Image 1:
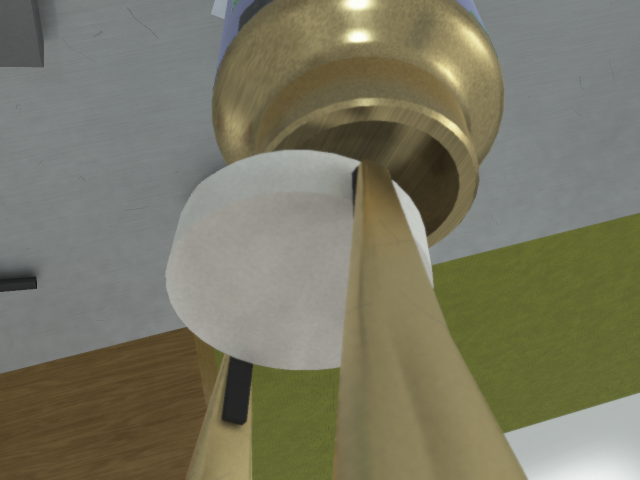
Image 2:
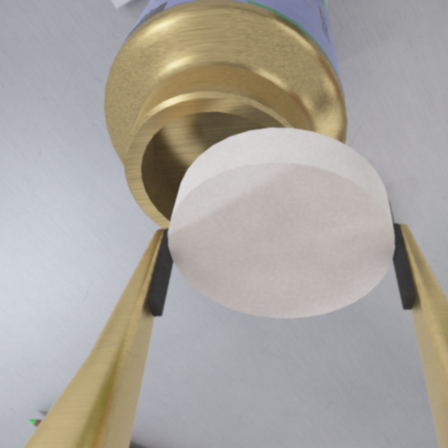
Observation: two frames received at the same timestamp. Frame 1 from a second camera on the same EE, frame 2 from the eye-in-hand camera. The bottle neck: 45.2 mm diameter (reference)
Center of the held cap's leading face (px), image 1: (301, 250)
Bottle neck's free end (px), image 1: (366, 196)
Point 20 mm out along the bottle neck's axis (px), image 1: (375, 274)
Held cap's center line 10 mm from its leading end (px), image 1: (300, 287)
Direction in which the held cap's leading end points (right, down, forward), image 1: [0.01, -0.69, 0.72]
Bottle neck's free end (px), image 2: (220, 183)
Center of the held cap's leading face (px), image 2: (283, 217)
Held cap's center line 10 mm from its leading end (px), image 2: (282, 247)
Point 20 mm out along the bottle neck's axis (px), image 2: (211, 238)
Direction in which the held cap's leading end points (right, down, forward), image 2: [0.00, -0.74, 0.67]
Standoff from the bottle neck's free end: 5.3 mm
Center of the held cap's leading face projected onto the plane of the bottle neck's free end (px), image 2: (283, 204)
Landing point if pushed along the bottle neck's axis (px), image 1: (301, 232)
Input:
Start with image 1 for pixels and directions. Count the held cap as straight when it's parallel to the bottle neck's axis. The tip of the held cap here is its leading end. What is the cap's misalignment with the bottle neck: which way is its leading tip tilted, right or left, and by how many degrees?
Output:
Right, 2 degrees
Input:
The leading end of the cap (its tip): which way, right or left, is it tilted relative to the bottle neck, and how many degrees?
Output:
Right, 2°
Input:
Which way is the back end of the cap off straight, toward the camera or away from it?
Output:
Toward the camera, by 4°.
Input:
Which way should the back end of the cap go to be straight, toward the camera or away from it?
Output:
Away from the camera, by 4°.
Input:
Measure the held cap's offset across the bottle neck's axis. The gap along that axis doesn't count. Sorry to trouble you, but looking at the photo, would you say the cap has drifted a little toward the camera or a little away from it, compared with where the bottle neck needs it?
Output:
away
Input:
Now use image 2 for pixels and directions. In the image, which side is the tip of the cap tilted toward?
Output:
Right
